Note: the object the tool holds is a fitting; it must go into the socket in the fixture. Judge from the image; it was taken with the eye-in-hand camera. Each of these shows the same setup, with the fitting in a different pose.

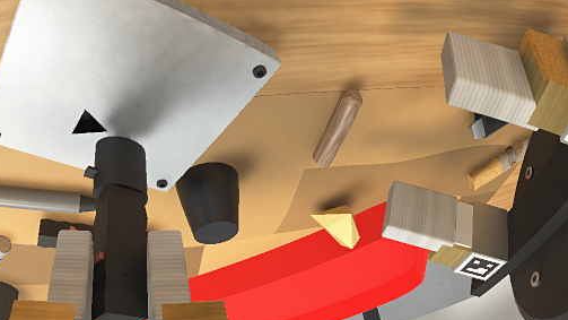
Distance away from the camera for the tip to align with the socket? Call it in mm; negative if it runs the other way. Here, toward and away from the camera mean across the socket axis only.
-4
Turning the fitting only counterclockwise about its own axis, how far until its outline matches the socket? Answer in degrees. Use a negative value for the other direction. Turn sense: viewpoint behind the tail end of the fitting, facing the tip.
0
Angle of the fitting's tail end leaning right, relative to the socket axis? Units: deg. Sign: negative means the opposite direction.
-1
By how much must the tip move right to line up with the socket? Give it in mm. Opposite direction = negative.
-11
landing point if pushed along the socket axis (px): [120, 133]
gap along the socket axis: 1 mm

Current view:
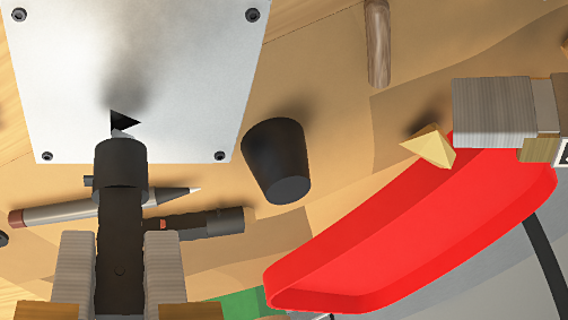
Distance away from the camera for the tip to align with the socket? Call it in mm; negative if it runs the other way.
0
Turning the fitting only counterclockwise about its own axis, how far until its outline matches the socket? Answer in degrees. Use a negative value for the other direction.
0
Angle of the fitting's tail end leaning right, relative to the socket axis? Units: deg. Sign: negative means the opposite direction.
0
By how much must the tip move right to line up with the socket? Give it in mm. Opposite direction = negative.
0
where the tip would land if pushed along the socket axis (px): [120, 122]
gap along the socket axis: 7 mm

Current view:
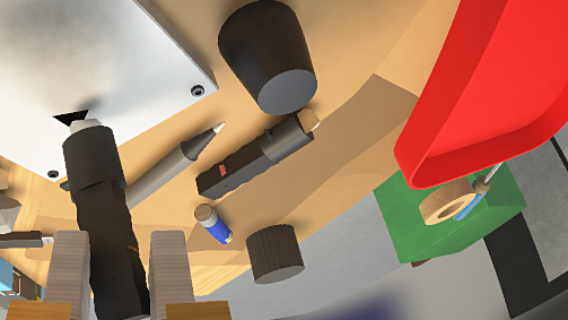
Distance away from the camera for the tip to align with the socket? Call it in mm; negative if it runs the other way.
2
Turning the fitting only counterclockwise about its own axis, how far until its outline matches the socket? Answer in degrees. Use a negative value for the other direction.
14
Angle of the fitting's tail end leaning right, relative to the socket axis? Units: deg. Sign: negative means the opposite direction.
8
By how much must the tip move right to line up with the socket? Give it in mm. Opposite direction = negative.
-4
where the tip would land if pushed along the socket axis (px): [83, 114]
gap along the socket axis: 4 mm

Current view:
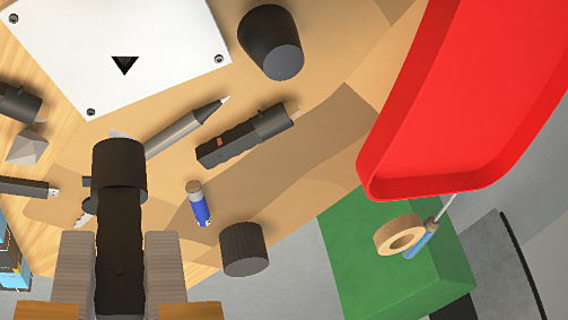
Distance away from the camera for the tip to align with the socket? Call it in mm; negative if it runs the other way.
5
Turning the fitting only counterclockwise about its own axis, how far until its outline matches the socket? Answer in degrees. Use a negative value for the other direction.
29
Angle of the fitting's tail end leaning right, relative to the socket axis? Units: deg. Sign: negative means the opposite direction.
1
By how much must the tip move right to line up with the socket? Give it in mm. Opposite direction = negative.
3
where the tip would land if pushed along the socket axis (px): [118, 52]
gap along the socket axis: 50 mm

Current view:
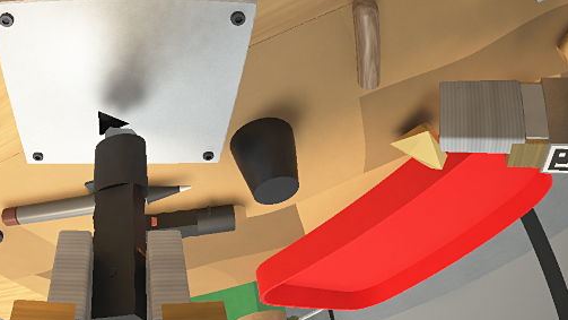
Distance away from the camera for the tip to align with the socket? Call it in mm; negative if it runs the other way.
4
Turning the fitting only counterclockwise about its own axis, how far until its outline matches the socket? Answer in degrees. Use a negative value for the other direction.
-24
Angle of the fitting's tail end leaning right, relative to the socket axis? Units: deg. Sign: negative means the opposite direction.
0
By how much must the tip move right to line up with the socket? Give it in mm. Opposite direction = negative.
-4
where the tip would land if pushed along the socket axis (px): [120, 116]
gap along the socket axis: 8 mm

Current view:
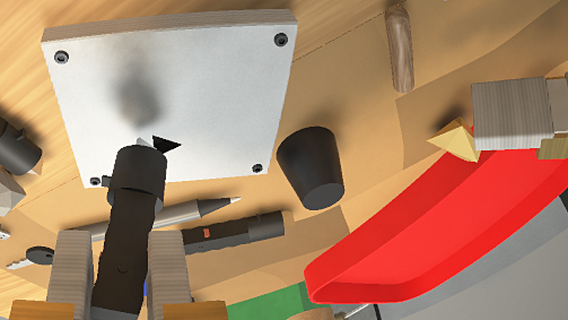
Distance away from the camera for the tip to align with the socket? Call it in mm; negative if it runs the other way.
8
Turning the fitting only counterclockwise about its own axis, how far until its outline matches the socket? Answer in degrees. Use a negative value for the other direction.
13
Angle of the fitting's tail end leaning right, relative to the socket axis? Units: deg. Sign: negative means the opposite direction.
-8
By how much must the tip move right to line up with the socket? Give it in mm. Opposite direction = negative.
7
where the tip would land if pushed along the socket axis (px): [143, 132]
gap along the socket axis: 7 mm

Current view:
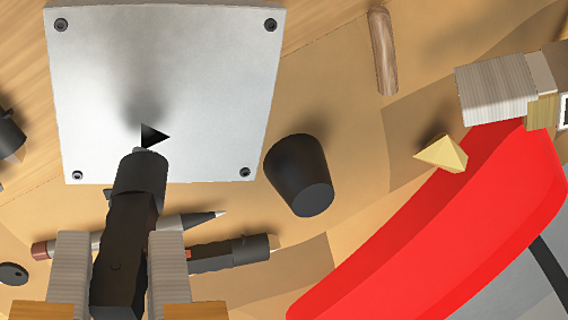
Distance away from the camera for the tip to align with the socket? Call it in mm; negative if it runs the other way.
-1
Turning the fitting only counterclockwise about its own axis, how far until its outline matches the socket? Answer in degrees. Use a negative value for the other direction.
-14
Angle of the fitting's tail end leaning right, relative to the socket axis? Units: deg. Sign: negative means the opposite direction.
-9
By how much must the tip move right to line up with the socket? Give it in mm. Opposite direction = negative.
2
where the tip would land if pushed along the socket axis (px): [144, 140]
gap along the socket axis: 8 mm

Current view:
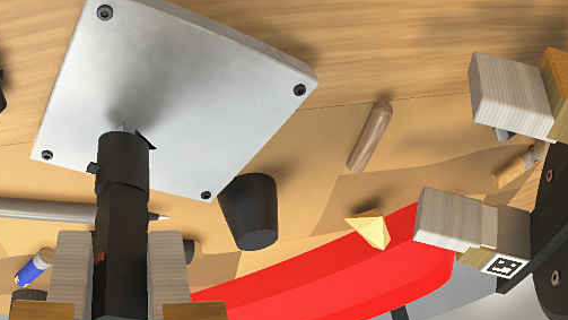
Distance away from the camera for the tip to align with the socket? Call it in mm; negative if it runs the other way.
8
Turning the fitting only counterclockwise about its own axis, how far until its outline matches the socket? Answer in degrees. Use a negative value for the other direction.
5
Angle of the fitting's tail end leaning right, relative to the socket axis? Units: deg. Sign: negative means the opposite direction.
-1
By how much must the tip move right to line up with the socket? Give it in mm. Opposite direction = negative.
5
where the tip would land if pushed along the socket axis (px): [124, 127]
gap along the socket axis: 1 mm
